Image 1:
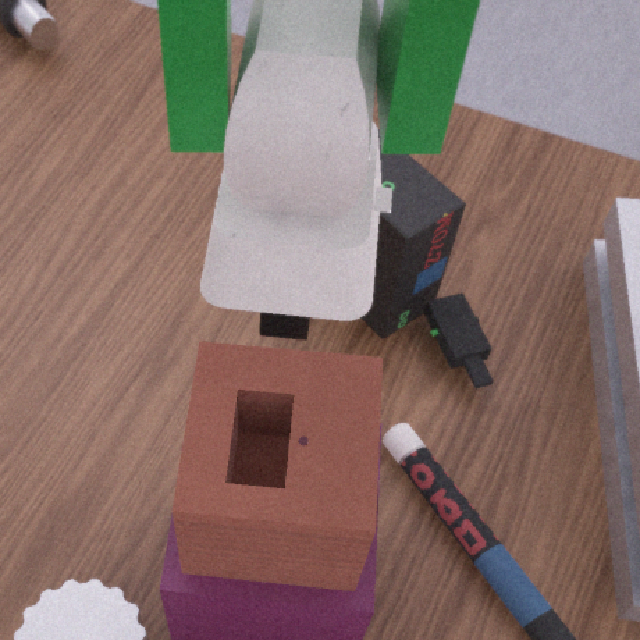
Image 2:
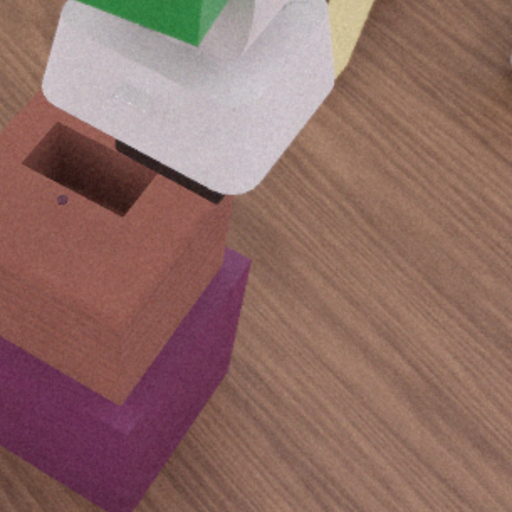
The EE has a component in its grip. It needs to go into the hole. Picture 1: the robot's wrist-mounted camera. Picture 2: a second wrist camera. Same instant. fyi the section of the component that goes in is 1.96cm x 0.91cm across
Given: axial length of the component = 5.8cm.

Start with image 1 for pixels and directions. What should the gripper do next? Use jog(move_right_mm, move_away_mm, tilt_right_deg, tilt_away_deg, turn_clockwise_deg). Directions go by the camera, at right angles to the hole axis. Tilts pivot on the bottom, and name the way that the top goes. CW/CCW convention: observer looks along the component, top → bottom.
jog(-3.8, -20.2, 0, 0, -1)

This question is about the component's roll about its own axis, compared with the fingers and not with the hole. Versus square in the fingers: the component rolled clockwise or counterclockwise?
clockwise

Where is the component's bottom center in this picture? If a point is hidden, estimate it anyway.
(288, 299)

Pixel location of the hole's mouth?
(260, 437)

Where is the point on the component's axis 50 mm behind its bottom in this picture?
(307, 69)

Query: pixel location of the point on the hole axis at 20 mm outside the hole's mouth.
(263, 381)

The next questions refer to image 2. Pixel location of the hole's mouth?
(89, 168)

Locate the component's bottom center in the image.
(181, 160)

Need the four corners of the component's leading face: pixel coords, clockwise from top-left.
(147, 117), (245, 168), (216, 204), (118, 151)

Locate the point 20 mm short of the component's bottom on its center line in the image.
(189, 69)

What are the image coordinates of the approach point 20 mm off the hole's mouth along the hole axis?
(86, 90)

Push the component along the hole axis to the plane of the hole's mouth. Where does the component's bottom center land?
(175, 229)

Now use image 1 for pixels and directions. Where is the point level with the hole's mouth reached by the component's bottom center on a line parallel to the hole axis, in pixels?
(284, 357)
